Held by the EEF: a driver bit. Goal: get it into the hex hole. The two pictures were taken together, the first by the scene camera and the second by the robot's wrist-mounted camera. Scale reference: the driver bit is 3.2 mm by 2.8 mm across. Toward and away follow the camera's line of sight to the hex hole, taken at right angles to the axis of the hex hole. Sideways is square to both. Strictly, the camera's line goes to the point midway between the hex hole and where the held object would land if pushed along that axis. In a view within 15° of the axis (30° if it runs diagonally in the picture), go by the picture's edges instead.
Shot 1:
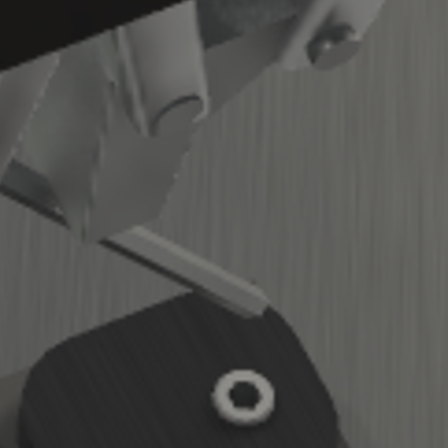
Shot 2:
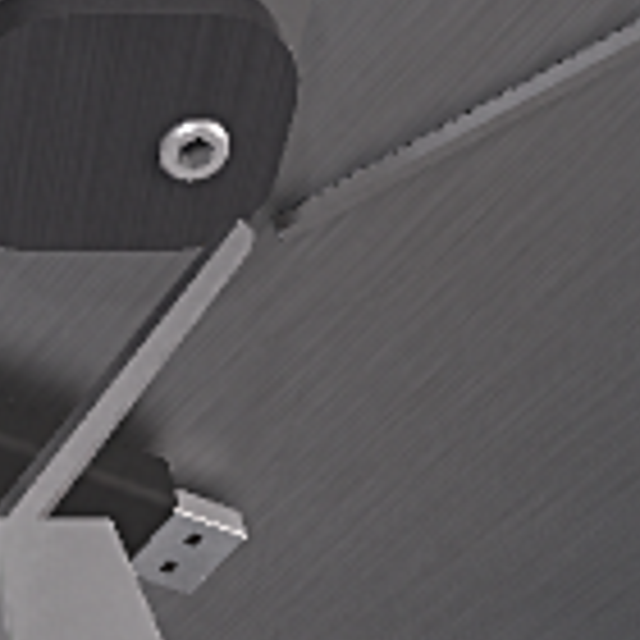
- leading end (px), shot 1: (254, 304)
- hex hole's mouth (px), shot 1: (244, 395)
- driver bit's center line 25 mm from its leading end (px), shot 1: (151, 251)
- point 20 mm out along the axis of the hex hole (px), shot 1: (270, 305)
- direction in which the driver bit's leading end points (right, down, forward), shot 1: [0.51, 0.21, 0.83]
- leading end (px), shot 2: (238, 234)
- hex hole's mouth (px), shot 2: (195, 154)
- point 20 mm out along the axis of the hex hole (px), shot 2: (242, 284)
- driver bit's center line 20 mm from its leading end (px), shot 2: (142, 357)
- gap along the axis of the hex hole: 16.1 mm
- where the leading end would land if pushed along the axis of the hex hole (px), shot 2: (200, 132)
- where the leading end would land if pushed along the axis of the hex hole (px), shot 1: (234, 376)
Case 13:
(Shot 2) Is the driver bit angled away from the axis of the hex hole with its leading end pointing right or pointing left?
right
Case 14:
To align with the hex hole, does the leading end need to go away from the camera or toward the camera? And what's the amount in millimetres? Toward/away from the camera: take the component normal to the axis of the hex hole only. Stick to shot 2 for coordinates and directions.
2.1 mm away
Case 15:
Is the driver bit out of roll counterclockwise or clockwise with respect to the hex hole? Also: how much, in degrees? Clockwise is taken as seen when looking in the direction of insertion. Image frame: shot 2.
Unclear from this view: probably between 23° clockwise and 6° counterclockwise. I'd look again from closer, or from another side.
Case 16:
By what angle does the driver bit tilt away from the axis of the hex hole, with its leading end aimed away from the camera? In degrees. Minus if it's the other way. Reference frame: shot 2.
17
